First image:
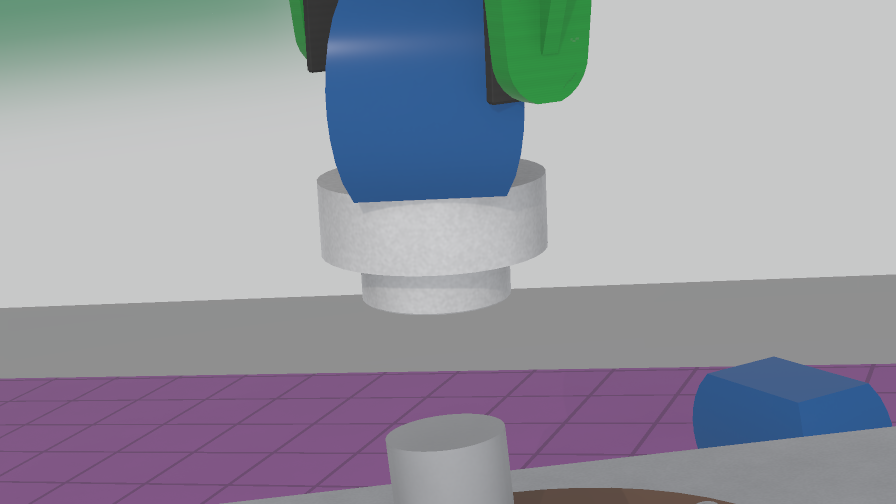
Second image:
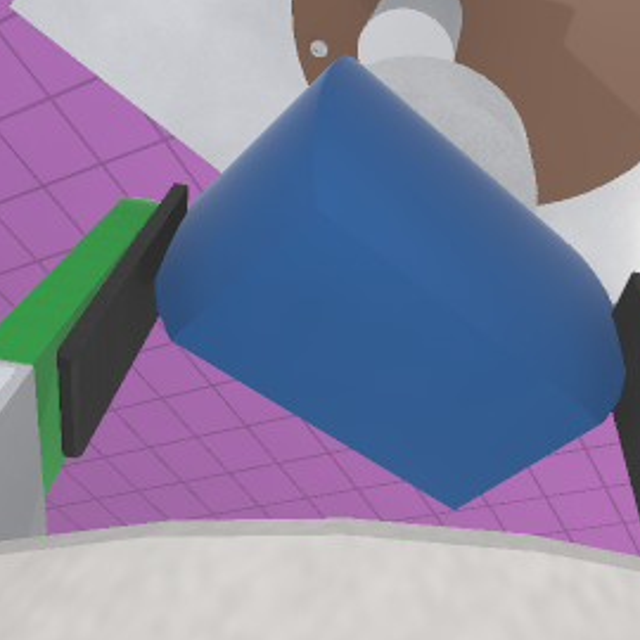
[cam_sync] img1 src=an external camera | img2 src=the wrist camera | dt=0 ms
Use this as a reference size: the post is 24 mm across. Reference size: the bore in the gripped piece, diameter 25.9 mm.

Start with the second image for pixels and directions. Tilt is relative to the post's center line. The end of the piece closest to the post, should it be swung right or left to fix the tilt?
It should be swung right.
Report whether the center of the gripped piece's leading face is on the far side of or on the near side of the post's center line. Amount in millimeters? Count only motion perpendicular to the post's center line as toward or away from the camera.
2 mm to the far side
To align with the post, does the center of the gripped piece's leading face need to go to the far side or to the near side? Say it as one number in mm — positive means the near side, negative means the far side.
2
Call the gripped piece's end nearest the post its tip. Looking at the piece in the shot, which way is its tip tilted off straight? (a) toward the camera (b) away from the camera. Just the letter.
b
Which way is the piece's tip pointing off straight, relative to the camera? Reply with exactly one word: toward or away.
away
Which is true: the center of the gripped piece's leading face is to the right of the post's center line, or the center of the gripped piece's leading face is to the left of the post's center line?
Right
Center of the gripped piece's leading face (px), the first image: (436, 294)
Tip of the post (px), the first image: (445, 432)
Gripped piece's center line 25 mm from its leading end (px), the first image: (430, 165)
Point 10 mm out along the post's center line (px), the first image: (439, 383)
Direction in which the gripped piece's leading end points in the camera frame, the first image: [0.04, 0.97, 0.24]
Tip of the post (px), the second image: (405, 54)
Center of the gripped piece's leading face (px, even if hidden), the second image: (419, 134)
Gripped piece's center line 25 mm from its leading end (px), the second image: (412, 208)
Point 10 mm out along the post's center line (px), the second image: (398, 72)
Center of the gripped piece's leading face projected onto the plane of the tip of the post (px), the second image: (435, 73)
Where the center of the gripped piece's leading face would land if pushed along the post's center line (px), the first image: (455, 443)
